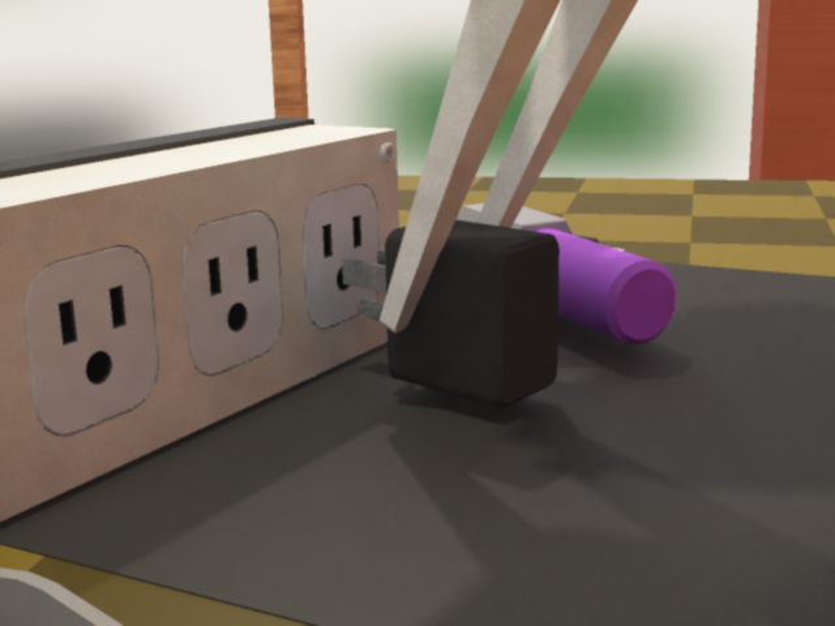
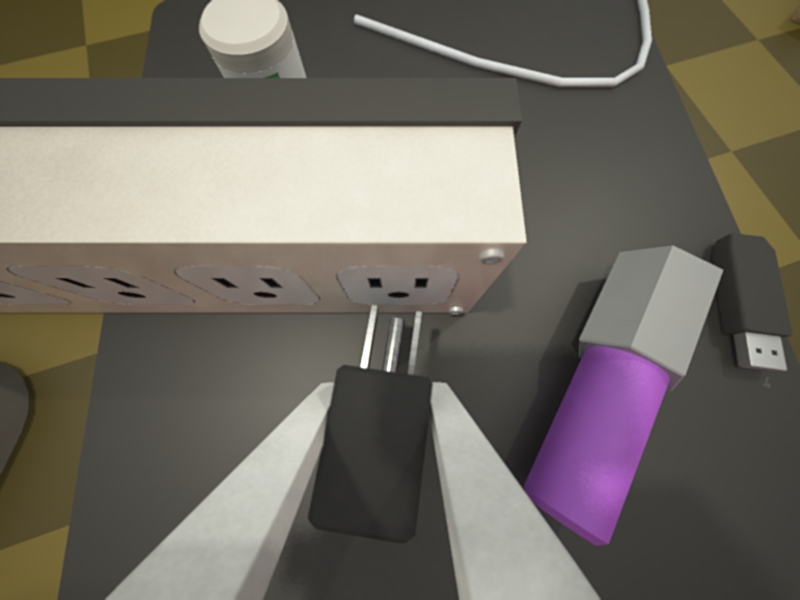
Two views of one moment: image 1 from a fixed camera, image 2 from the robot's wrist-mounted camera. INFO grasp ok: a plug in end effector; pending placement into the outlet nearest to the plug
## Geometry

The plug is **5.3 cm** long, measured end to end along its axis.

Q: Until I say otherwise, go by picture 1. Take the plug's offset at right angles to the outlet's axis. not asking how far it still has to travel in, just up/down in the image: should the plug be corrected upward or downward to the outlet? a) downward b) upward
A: b
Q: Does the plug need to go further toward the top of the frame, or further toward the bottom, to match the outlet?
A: Further toward the top
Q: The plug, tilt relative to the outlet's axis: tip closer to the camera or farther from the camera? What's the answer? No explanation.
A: farther
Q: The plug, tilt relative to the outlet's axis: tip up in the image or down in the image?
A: up
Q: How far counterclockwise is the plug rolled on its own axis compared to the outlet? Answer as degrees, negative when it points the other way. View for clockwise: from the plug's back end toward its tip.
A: 0.0
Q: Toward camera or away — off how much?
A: 1.7 mm away from the camera.
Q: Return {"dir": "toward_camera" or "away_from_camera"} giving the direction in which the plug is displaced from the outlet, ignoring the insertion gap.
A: {"dir": "away_from_camera"}
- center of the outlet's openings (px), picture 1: [343, 255]
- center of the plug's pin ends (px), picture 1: [361, 285]
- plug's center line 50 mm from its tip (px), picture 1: [521, 319]
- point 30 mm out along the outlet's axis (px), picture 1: [443, 268]
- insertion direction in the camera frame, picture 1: [-0.84, -0.13, 0.53]
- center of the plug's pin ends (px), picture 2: [397, 313]
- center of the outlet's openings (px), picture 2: [398, 289]
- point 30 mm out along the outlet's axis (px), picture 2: [398, 396]
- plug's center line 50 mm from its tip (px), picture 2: [369, 494]
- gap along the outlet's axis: 5.7 mm
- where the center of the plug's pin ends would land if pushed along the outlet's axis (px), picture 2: [397, 296]
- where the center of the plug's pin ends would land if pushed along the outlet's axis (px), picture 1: [343, 282]
